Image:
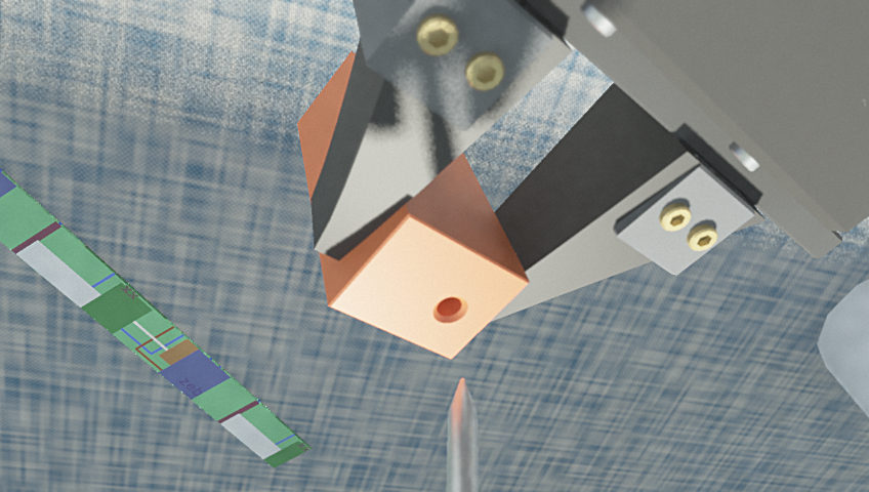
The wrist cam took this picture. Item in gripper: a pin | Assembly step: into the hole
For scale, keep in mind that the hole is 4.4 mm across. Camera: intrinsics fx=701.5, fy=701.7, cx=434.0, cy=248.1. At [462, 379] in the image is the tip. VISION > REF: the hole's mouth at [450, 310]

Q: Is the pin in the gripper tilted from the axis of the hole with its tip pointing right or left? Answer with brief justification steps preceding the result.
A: Tip at [462, 379]
10 mm back along its center line: [462, 435]
If it were straight, that would be at [481, 434]
The difference has a component of 18.4 px left
At about 7.3 px/mm, that's 18.4 / 7.3 = 2.5 mm
Its rear end leans asin(2.5 / 10) = 14° that way, so its tip points right
So: right
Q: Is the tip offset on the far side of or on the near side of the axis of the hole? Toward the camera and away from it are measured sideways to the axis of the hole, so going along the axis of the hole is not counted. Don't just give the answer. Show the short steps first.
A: Tip at [462, 379], hole at [450, 310]
Gap along the axis ≈ 16.2 mm
Pushed straight in, it lands at [437, 306]
Its miss has a component of 8.1 px to the near side
Scale that way ≈ 4.24 px/mm
Offset = 8.1 / 4.24 = 1.9 mm
So: near side
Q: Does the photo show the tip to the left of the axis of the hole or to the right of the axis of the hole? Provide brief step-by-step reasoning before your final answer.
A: Tip at [462, 379], hole at [450, 310]
Gap along the axis ≈ 16.2 mm
Pushed straight in, it lands at [437, 306]
Its miss has a component of 11.1 px left
Scale that way ≈ 6.0 px/mm
Offset = 11.1 / 6.0 = 1.8 mm
So: left
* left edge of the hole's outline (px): [438, 314]
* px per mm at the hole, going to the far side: 4.2
